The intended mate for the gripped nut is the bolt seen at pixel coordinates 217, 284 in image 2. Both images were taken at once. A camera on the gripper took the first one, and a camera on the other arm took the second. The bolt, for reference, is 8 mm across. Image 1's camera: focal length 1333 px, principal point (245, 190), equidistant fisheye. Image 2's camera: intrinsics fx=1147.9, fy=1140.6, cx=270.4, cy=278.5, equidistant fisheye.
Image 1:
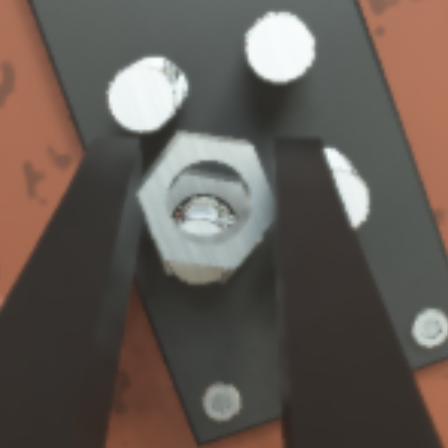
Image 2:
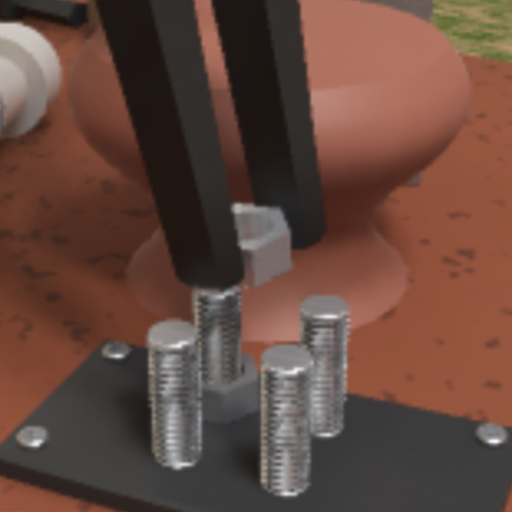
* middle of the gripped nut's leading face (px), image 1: (204, 194)
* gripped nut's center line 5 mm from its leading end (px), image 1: (207, 200)

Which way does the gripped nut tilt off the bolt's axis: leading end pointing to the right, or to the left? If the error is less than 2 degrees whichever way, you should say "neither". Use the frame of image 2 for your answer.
right

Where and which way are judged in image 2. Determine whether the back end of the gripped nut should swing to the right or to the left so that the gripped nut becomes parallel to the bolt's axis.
right
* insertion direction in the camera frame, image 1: [0.01, -0.13, 0.99]

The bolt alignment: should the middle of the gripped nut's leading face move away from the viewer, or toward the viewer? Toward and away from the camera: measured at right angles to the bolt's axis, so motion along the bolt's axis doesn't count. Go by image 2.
away

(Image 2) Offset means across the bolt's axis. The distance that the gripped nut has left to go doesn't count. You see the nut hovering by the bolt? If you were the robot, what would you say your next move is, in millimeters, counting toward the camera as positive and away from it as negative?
-5.8 mm
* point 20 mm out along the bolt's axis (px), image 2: (215, 171)

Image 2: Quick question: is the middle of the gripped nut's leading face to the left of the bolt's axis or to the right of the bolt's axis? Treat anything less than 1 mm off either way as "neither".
right

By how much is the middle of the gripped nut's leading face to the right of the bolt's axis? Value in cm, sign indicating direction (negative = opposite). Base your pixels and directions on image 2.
0.47
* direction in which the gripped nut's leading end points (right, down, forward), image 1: [-0.10, -0.13, 0.99]
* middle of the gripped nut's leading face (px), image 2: (246, 264)
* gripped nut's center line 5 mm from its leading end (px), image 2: (244, 236)

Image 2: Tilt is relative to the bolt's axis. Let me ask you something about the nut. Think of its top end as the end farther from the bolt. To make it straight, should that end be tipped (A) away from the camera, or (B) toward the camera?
A

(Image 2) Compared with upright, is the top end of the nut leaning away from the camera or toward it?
toward
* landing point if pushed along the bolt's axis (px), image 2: (246, 301)
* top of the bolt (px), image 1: (198, 251)
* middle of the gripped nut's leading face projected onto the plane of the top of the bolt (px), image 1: (206, 186)
